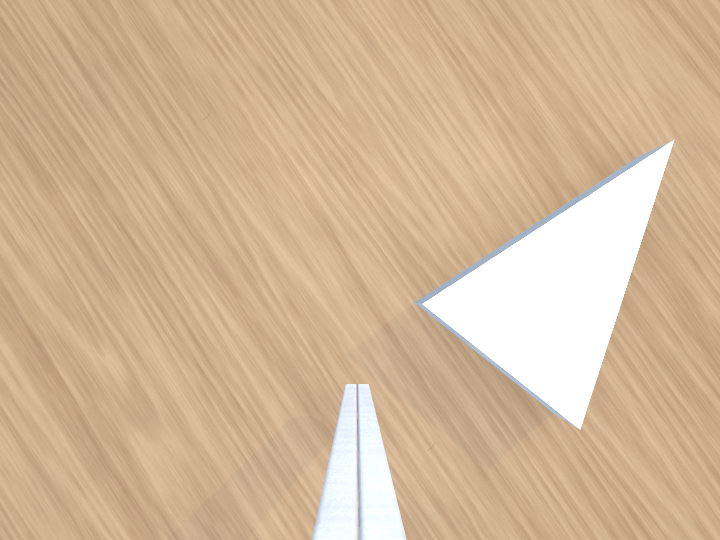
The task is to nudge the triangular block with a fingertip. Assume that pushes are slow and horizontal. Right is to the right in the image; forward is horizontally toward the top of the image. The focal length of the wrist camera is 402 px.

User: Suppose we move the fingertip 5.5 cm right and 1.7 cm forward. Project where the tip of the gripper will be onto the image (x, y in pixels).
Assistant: (514, 349)

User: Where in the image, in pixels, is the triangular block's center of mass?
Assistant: (547, 289)

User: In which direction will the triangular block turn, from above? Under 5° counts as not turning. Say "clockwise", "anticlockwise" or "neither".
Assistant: anticlockwise
